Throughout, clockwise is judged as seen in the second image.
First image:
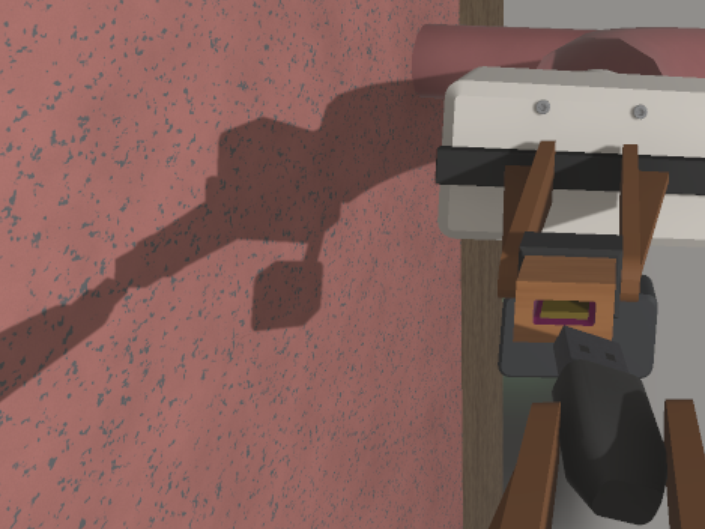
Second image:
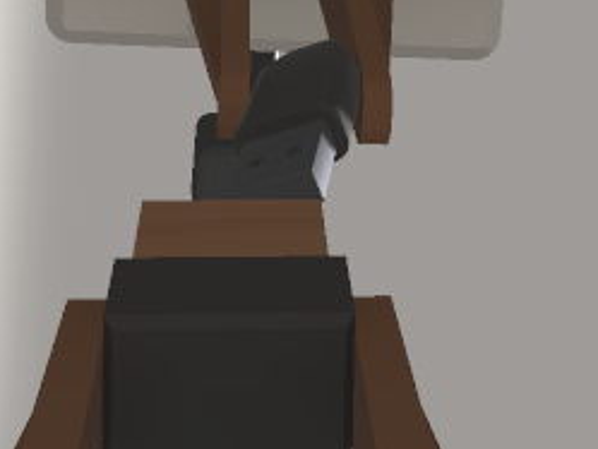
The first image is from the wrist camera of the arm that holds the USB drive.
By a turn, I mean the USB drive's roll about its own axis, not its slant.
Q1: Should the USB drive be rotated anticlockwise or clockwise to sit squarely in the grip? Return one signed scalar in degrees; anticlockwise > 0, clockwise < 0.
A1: -27

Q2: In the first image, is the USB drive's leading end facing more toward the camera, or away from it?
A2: Away
